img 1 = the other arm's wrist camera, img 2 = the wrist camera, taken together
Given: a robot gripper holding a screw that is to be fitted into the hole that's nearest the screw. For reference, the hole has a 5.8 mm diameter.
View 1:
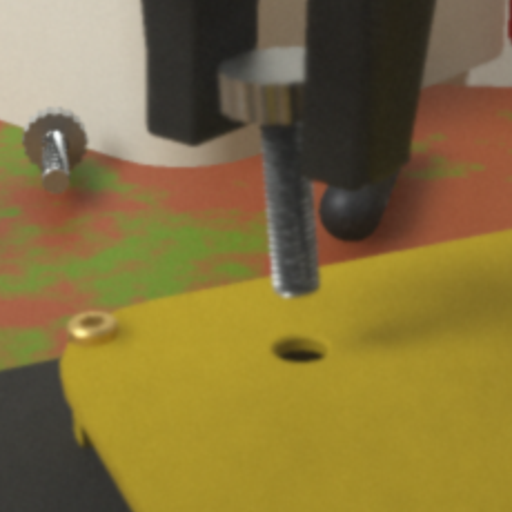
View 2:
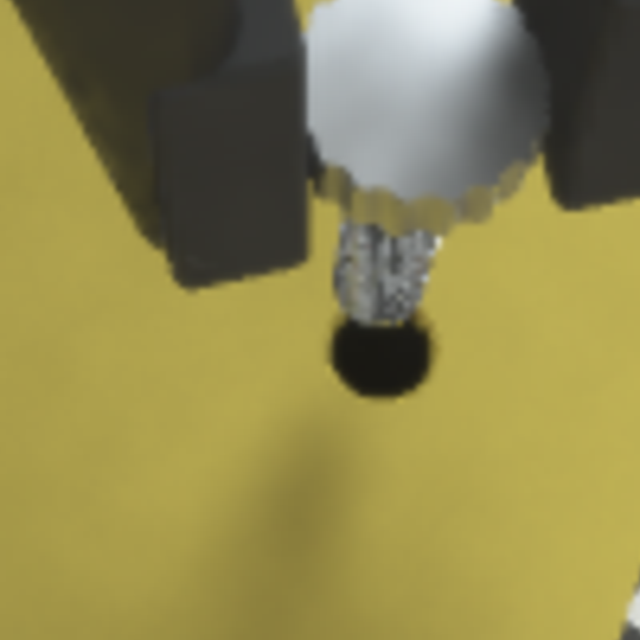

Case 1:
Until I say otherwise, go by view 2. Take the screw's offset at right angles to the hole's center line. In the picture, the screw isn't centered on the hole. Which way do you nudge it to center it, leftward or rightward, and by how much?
Rightward, 1 mm
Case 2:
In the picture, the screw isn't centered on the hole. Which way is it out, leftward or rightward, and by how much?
Leftward, 1 mm
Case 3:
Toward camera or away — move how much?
1 mm toward the camera.
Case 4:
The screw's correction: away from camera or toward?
Toward the camera.
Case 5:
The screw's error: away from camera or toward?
Away from the camera.
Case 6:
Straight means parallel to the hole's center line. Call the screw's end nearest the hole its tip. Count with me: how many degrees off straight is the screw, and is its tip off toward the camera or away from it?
3 degrees, toward the camera.
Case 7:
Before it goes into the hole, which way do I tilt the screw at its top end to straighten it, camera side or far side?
Camera side
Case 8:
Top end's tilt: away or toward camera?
away
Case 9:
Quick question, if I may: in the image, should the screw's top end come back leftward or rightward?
It should come back 2° leftward.
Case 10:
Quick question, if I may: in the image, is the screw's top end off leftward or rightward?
It is off 2° rightward.
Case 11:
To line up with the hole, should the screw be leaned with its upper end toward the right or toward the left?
Its upper end should be leaned toward the left.
